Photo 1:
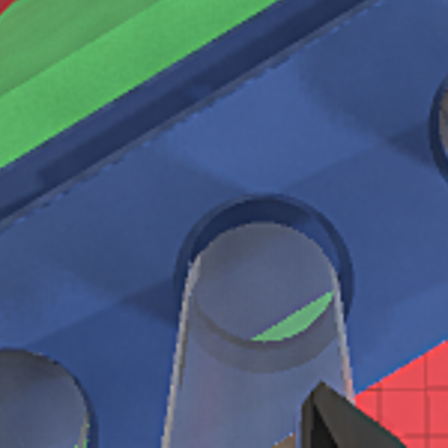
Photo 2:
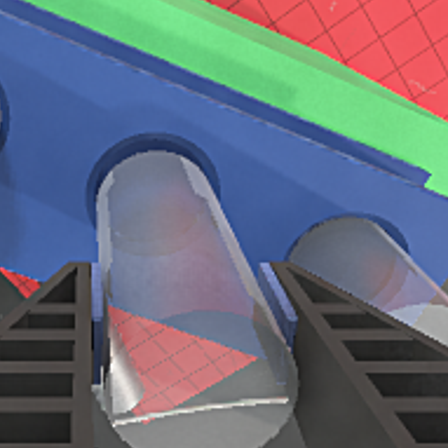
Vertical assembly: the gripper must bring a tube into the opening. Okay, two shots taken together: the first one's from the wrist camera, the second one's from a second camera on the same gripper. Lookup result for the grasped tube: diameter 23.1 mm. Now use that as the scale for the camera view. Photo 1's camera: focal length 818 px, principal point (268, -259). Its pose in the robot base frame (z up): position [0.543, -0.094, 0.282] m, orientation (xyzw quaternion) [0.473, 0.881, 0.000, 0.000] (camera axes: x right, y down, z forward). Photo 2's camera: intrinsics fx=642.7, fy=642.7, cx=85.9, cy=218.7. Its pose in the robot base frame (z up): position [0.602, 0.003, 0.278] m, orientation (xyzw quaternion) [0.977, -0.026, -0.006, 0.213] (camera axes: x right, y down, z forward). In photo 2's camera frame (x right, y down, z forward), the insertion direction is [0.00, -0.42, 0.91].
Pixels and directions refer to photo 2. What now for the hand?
It's lined up and straight, so guide it straight in.
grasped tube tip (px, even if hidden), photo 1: (262, 295)
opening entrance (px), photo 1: (263, 283)
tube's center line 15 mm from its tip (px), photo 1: (261, 373)
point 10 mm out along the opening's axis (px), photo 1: (263, 330)
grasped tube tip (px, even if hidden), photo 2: (154, 204)
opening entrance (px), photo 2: (152, 197)
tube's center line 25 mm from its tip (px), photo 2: (168, 263)
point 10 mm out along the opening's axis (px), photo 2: (157, 217)
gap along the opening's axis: 3.1 mm
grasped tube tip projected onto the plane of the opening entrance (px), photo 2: (152, 198)
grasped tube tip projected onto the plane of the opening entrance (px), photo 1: (262, 282)
